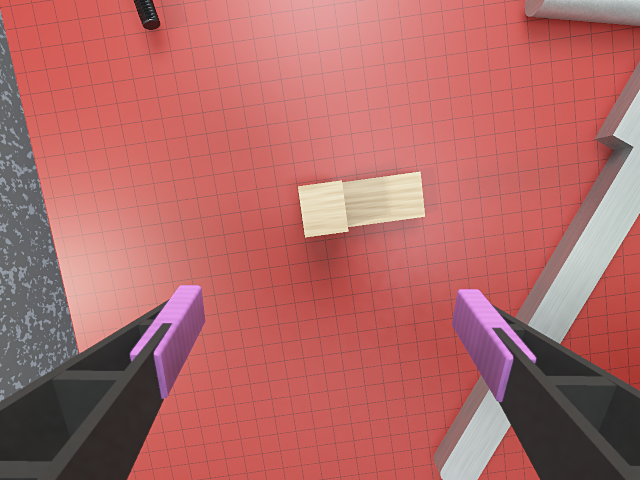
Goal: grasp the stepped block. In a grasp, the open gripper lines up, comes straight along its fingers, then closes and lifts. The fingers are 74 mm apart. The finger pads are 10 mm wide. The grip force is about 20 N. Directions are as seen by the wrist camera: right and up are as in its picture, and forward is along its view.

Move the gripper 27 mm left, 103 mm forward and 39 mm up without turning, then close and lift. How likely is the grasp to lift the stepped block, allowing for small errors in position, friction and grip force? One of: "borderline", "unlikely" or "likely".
borderline

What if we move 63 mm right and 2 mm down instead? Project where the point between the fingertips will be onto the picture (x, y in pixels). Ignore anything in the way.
(541, 312)

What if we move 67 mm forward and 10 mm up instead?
(325, 259)

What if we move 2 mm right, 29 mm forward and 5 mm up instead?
(332, 278)

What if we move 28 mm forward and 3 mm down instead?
(327, 298)

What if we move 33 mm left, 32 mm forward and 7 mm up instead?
(240, 271)

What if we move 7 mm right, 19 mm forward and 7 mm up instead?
(349, 274)

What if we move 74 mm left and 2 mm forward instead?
(85, 304)
